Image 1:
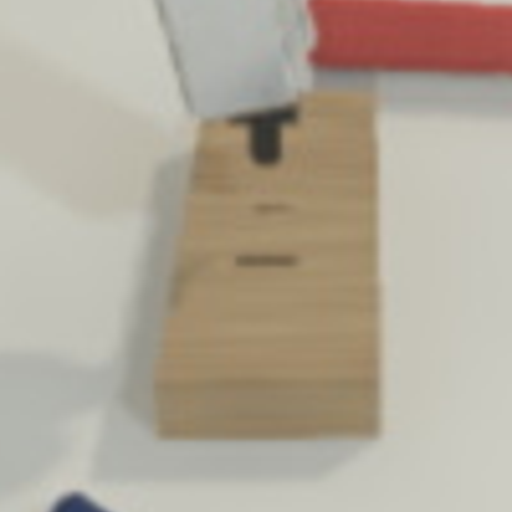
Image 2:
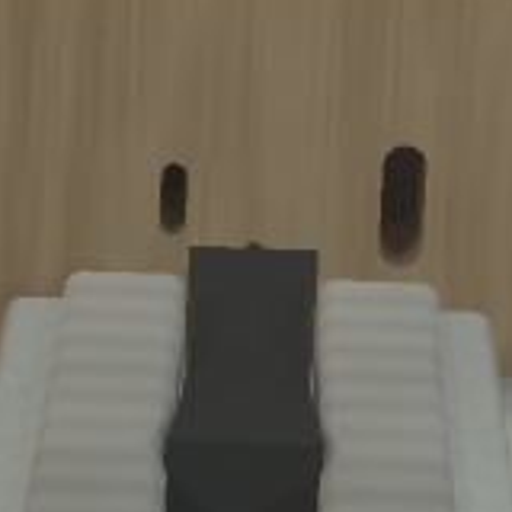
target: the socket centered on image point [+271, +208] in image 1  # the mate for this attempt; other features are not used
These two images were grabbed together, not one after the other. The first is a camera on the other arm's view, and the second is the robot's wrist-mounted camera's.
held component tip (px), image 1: [266, 164]
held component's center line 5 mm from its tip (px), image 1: [265, 132]
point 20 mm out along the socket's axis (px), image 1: [265, 82]
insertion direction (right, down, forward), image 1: [0.04, 0.86, 0.50]
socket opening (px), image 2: [173, 199]
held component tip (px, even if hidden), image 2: [253, 264]
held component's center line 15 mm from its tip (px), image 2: [247, 381]
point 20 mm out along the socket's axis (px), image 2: [152, 337]
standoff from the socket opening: 10 mm
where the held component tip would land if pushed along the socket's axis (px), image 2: [256, 202]
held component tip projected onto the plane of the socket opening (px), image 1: [269, 226]
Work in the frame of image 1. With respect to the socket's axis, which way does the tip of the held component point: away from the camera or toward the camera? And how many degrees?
0 deg
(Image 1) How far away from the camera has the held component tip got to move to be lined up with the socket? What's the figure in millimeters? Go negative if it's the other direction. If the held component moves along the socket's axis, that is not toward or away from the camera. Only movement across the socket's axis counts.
6
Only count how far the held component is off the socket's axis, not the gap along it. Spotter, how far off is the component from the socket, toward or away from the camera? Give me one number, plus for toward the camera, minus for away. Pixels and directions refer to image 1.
+6 mm
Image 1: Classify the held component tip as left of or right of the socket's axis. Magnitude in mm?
0 mm
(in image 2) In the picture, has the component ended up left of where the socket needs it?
No
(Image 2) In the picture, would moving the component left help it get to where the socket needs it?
Yes
